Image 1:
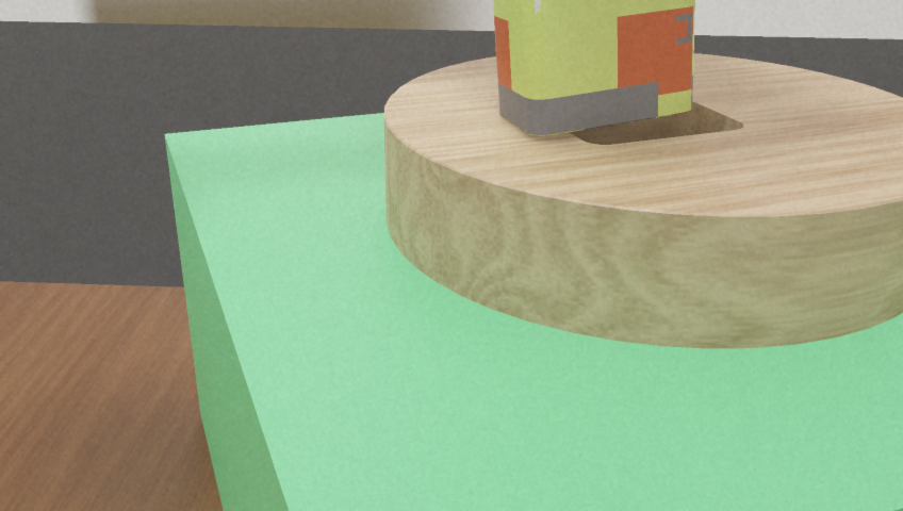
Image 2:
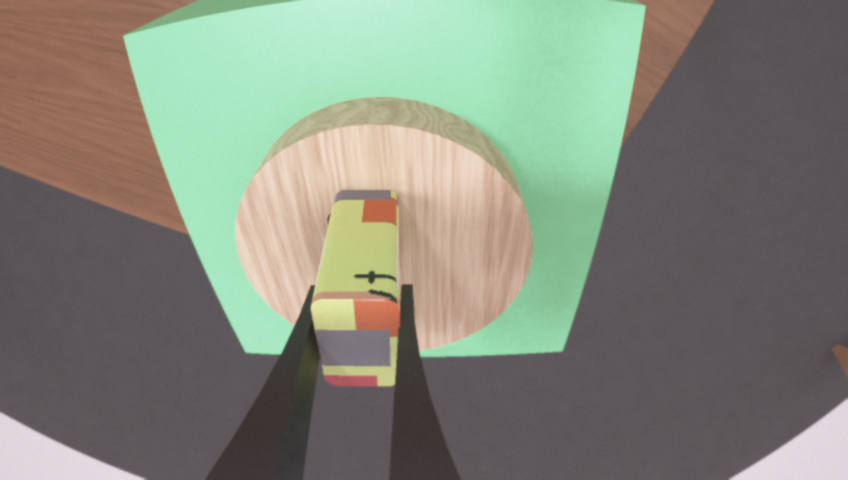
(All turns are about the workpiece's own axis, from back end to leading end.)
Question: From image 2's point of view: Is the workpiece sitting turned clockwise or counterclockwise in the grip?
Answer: clockwise

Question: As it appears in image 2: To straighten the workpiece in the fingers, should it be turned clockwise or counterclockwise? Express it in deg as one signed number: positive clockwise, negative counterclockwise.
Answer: -4

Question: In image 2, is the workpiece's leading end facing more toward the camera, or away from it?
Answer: away

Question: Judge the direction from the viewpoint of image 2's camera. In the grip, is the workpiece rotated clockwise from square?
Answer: yes
